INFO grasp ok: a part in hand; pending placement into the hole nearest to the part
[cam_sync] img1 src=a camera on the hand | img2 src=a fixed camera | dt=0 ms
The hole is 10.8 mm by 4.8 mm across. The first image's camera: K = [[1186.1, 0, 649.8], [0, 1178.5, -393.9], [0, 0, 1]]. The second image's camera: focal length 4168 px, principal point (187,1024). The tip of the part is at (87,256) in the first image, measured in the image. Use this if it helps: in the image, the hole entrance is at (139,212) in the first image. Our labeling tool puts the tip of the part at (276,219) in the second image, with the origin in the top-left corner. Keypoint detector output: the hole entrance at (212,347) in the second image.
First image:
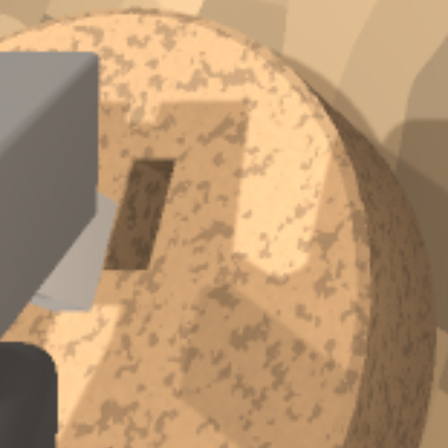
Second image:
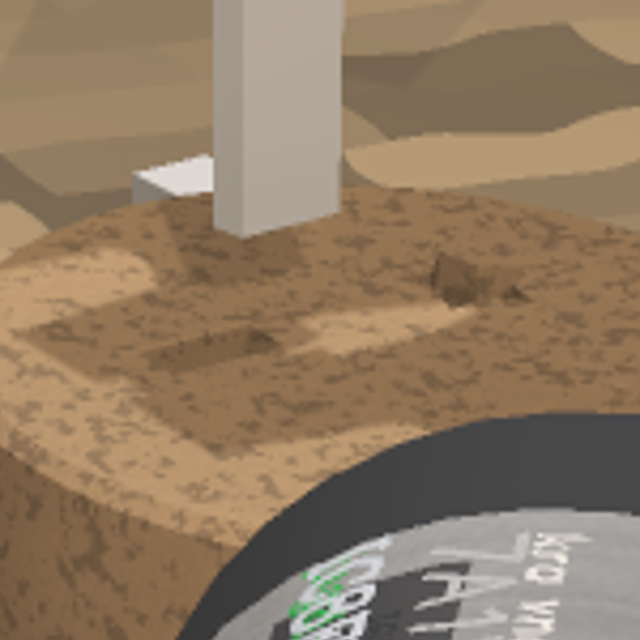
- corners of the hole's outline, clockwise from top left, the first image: (133,158), (175,159), (146,270), (102,269)
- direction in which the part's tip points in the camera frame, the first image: [-0.02, 0.60, 0.80]
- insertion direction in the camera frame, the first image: [0.07, 0.60, 0.79]
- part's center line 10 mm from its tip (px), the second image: (277,88)
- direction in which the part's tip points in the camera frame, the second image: [0.00, 0.88, 0.48]
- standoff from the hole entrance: 9 mm
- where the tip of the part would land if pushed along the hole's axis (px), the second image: (268,331)
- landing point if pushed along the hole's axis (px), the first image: (125,270)

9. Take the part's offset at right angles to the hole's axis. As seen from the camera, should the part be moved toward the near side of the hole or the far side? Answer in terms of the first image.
far

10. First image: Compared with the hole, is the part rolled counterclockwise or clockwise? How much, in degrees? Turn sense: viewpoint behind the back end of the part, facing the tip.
1.9° counterclockwise

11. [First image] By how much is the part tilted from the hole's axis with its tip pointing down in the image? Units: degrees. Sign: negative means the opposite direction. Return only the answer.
1.7

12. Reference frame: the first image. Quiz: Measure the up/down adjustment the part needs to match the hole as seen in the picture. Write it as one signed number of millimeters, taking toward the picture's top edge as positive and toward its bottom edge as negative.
+5 mm

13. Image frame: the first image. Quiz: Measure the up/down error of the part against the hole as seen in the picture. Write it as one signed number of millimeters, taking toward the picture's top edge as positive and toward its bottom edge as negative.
-5 mm

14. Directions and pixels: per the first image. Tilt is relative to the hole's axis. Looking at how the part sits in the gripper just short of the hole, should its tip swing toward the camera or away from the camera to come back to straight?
Its tip should swing 5.2° toward the camera.

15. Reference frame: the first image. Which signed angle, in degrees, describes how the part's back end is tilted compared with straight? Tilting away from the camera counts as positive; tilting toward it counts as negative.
-5.2°

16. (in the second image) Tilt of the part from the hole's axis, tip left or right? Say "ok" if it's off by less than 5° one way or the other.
ok
